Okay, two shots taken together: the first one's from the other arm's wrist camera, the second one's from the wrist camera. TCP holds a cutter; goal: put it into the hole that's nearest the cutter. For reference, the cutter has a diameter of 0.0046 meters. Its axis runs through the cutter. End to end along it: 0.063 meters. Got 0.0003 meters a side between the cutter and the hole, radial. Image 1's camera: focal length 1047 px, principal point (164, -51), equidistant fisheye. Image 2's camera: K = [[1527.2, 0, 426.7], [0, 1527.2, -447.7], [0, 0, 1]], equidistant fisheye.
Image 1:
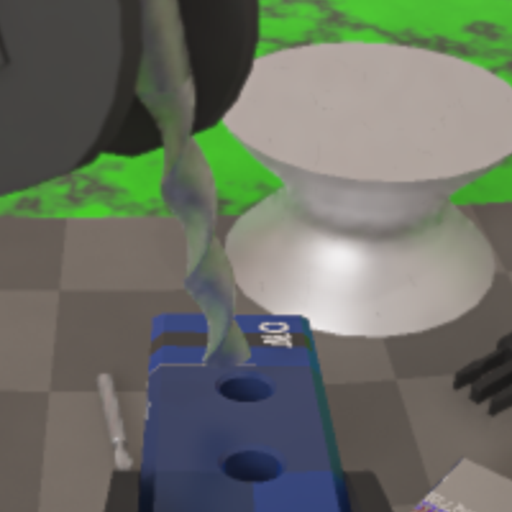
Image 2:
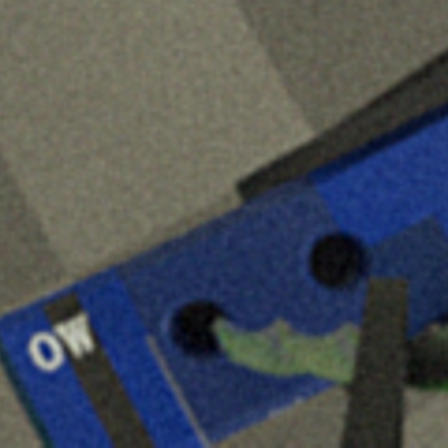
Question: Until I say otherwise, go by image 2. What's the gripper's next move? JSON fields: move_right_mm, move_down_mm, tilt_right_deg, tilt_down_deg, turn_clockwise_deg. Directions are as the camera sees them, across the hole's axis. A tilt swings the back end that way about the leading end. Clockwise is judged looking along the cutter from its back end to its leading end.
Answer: {"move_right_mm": -2.9, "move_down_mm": -0.8, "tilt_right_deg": -25, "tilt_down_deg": 1, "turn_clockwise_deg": 0}
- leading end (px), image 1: (227, 359)
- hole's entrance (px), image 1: (245, 386)
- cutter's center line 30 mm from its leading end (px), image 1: (172, 124)
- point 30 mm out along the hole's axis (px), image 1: (259, 98)
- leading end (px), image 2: (231, 341)
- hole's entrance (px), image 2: (198, 329)
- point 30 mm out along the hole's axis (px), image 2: (177, 347)
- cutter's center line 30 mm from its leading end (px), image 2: (415, 357)
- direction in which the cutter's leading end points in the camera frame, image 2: [-0.51, 0.40, 0.76]
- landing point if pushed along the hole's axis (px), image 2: (232, 339)
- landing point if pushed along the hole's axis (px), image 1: (225, 397)
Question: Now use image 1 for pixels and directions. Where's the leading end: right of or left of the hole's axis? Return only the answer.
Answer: left
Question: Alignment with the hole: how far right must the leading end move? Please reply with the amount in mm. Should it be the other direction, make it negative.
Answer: 1.9
